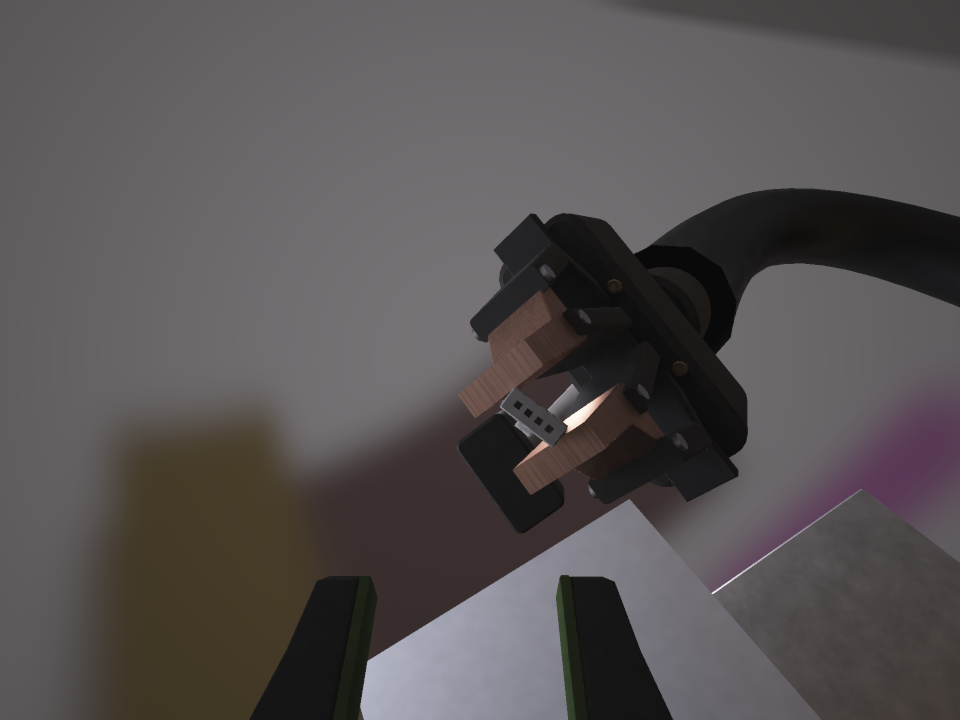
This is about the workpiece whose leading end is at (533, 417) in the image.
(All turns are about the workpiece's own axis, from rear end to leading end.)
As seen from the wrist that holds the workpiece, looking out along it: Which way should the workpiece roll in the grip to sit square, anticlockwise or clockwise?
Anticlockwise
